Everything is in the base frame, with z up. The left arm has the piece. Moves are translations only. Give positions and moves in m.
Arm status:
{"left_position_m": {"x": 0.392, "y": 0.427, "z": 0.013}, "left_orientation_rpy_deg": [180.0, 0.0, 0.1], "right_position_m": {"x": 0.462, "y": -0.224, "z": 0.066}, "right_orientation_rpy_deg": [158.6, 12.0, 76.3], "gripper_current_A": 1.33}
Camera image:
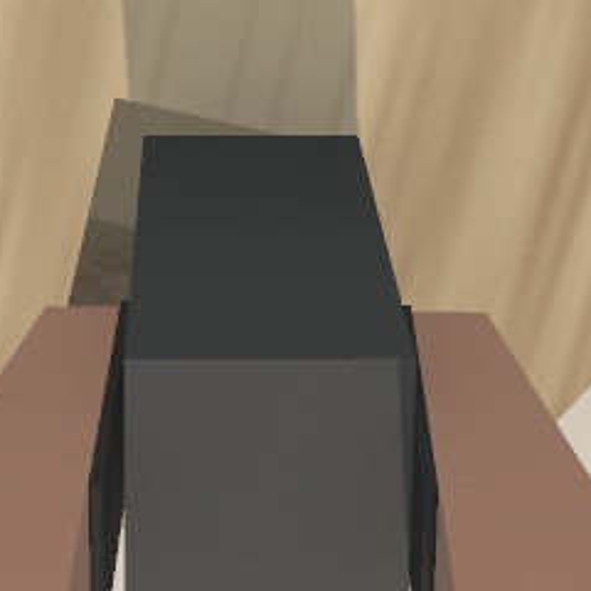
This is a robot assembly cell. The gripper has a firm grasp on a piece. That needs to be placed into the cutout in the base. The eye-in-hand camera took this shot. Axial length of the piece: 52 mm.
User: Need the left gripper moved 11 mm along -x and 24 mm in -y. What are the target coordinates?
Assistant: {"x": 0.381, "y": 0.403, "z": 0.013}

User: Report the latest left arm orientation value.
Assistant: [180.0, 0.0, 0.1]
